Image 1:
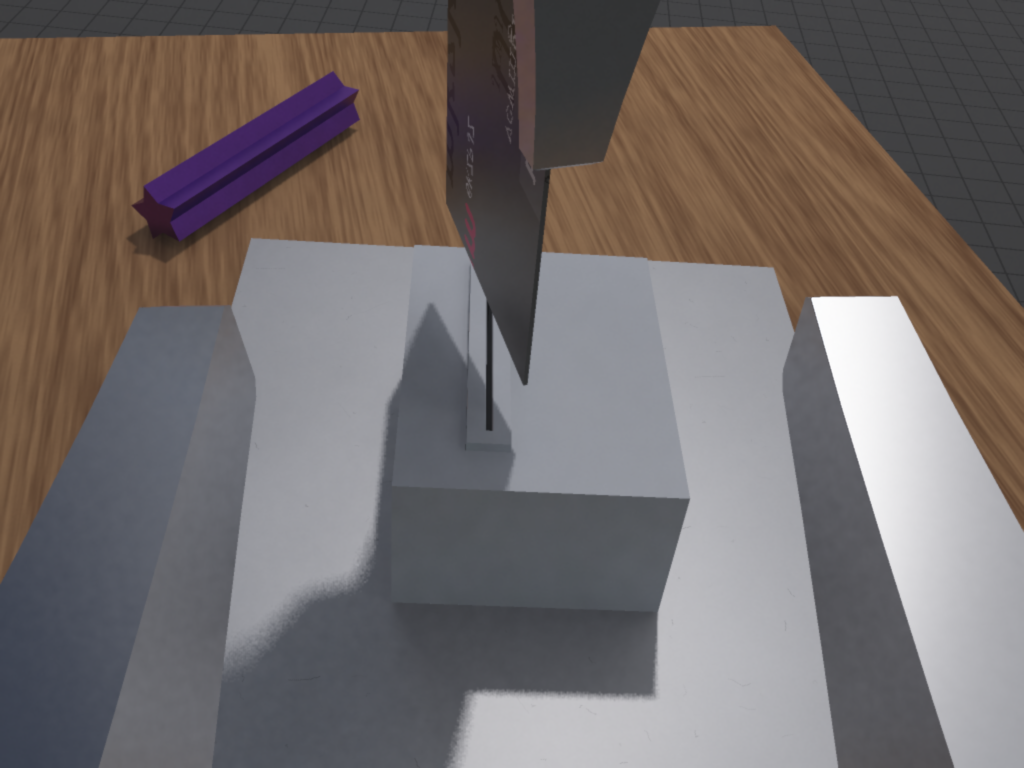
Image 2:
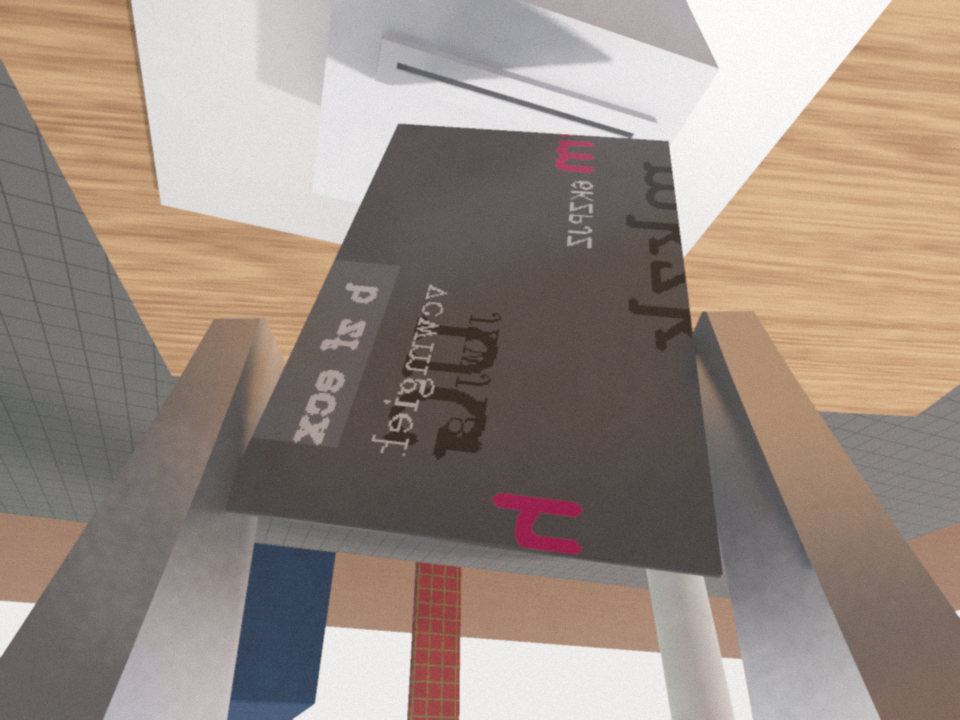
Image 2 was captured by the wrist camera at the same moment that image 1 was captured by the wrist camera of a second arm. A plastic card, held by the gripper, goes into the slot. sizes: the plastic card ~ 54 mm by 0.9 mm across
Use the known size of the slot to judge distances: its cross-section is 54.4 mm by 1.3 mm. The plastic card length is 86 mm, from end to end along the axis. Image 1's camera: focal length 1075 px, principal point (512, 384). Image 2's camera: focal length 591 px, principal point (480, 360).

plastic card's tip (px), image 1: (483, 288)
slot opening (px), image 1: (489, 341)
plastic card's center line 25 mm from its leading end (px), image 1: (488, 198)
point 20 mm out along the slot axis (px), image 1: (495, 268)
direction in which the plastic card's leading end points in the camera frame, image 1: [-0.06, 0.62, 0.79]
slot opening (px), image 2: (520, 103)
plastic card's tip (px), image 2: (530, 133)
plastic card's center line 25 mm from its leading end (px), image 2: (517, 206)
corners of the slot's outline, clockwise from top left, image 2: (402, 64), (630, 132), (627, 137), (401, 70)
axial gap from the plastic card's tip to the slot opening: 14 mm
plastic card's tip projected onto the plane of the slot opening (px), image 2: (526, 95)
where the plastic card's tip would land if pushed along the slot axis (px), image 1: (480, 339)
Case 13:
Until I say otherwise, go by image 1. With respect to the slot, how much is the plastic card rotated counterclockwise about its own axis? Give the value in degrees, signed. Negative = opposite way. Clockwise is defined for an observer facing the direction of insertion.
18
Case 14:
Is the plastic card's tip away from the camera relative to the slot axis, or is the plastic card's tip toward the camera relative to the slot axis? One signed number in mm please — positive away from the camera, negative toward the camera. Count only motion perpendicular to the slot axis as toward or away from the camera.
0
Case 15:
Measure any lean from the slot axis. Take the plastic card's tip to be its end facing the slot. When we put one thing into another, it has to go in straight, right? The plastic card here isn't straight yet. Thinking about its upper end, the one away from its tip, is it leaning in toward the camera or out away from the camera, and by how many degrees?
In toward the camera, 9 degrees.
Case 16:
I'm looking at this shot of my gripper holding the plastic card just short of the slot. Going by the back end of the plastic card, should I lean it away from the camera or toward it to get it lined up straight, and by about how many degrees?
Away from the camera, 9°
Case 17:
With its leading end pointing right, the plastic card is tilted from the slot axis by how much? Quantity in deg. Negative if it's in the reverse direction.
1
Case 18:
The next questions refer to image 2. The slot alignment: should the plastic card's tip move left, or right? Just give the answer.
left
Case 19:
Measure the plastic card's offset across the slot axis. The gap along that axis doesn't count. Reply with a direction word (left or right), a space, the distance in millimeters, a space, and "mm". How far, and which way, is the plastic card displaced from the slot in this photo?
right 1 mm
